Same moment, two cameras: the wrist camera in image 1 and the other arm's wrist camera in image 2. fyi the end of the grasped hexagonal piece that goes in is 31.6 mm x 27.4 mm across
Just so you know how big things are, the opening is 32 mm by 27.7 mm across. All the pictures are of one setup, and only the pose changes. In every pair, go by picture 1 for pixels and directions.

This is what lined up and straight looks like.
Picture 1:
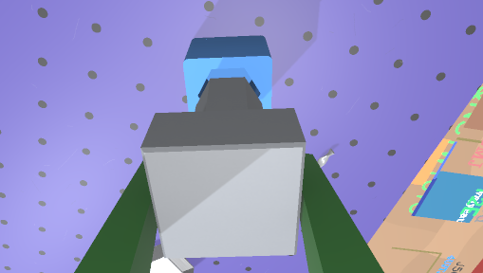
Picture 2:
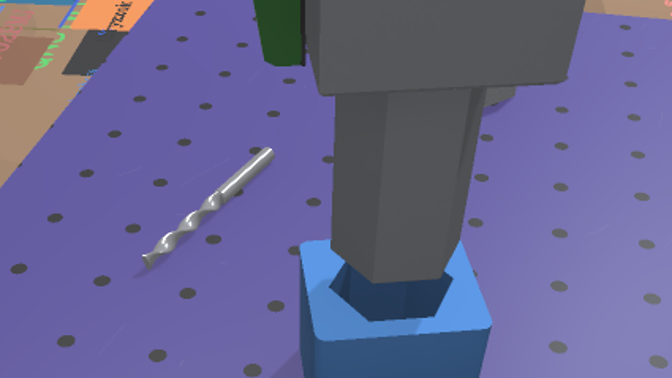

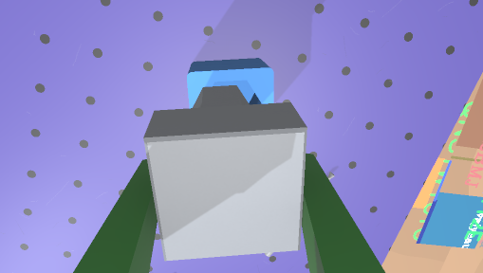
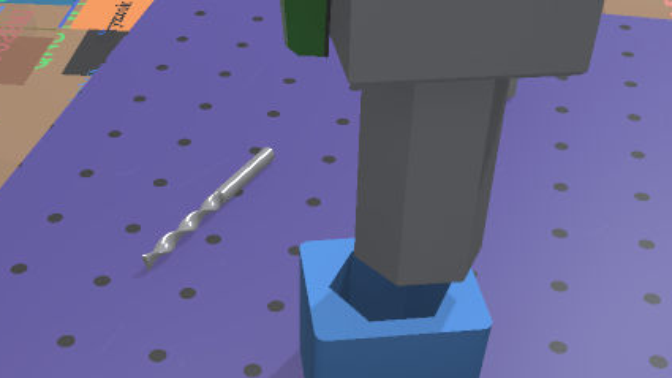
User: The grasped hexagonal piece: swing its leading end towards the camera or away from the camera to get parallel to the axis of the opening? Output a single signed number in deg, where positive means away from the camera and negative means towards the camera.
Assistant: 5
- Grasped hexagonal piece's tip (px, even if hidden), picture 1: (221, 112)
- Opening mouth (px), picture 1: (232, 107)
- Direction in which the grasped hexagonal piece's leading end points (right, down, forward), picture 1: [-0.07, -0.43, 0.90]

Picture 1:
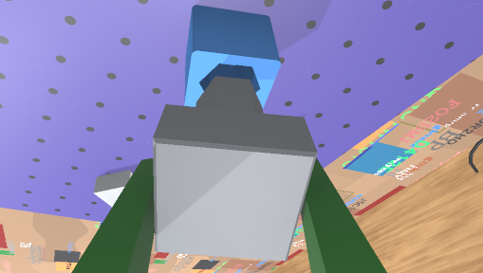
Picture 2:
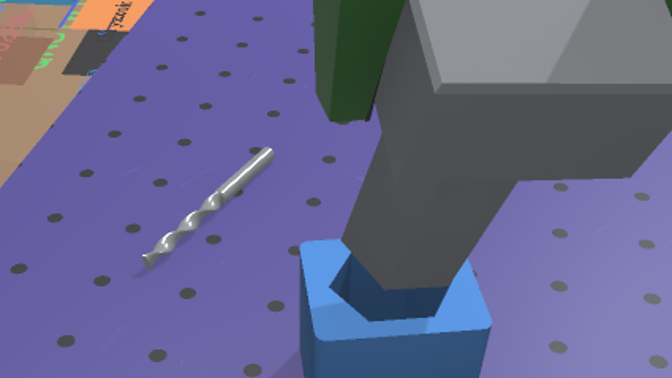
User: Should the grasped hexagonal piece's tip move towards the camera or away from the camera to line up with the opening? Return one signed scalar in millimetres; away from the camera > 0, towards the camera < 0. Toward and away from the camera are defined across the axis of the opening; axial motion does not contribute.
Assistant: 1.7
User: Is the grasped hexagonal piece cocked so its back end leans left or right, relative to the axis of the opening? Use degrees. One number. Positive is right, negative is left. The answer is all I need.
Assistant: -3
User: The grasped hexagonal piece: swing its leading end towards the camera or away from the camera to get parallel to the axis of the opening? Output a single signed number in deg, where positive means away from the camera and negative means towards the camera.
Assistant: -22
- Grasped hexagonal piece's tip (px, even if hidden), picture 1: (229, 104)
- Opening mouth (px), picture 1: (230, 85)
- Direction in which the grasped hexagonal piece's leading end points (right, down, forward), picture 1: [0.00, -0.52, 0.86]

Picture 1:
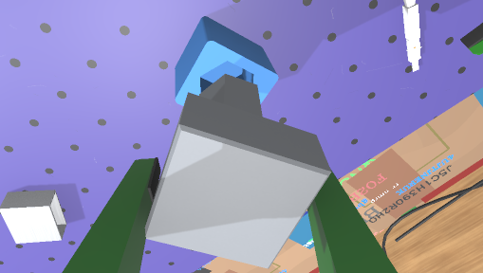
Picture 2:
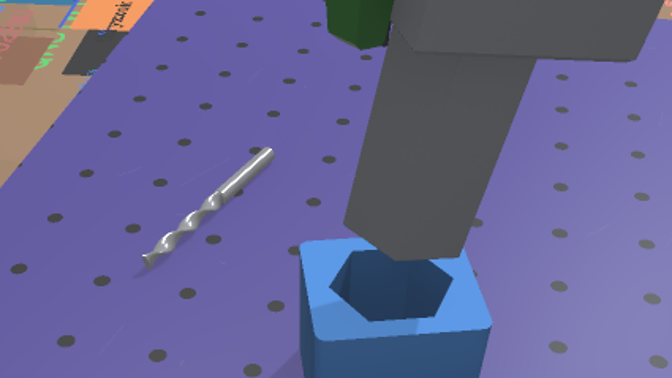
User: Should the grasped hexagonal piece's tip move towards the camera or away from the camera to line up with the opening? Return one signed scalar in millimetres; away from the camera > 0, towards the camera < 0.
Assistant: 2.1
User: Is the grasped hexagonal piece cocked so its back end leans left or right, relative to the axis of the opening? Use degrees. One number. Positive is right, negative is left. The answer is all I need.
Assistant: -7
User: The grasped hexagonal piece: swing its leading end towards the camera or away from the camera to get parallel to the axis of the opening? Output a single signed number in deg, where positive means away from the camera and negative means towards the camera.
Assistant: -7
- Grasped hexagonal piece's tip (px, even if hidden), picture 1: (231, 104)
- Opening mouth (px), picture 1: (226, 89)
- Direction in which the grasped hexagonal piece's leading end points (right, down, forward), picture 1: [0.00, -0.52, 0.86]
